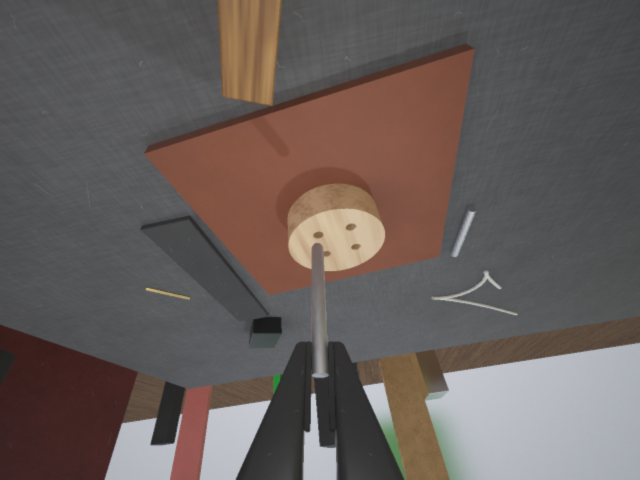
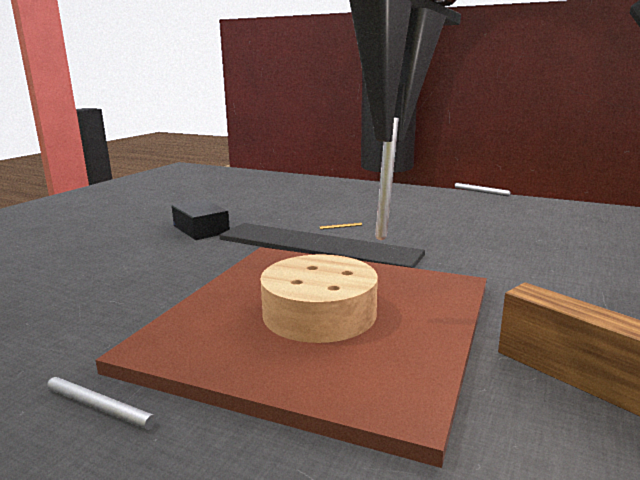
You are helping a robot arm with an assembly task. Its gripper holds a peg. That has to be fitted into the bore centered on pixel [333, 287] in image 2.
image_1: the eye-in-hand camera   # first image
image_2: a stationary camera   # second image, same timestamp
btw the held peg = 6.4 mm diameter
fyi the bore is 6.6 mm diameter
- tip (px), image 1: (317, 244)
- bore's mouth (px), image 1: (351, 227)
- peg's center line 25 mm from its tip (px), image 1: (318, 284)
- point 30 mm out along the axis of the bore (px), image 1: (360, 266)
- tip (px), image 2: (380, 239)
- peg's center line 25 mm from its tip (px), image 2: (384, 194)
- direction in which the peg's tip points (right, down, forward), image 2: [-0.06, 0.96, 0.29]
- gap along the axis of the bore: 23.0 mm
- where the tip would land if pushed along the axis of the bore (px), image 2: (379, 279)
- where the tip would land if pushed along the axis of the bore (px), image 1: (313, 214)
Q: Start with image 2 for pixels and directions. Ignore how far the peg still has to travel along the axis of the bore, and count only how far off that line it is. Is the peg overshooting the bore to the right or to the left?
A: right
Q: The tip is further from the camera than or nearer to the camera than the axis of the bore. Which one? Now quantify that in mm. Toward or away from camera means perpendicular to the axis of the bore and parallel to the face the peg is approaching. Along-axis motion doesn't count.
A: 12.4 mm further
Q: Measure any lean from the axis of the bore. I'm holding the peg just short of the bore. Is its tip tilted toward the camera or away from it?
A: Toward the camera.
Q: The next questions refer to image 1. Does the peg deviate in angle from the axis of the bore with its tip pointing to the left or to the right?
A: right
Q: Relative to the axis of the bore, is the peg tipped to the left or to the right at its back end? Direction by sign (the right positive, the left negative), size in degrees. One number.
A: -4
